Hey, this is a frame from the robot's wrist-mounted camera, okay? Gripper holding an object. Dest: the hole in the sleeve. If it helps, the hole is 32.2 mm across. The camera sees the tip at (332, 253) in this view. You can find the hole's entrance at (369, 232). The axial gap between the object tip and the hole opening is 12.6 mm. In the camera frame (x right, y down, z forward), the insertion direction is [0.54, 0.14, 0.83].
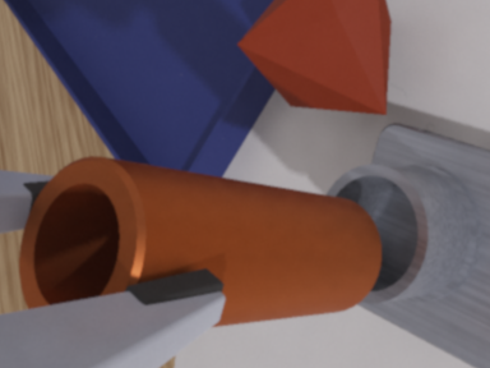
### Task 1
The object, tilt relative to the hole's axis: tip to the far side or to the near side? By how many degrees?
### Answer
far side, 6°
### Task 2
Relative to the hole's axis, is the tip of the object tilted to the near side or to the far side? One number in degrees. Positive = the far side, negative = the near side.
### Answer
6
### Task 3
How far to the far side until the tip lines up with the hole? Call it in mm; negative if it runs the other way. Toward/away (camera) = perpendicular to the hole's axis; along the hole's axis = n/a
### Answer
-3.2
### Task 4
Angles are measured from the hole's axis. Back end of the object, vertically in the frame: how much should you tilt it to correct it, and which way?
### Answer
3°, down
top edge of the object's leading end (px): (332, 197)
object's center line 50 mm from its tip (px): (195, 250)
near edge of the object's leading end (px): (381, 252)
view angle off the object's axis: 33°
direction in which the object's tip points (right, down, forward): [0.45, 0.20, 0.87]
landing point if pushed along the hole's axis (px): (360, 252)
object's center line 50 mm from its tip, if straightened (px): (177, 262)
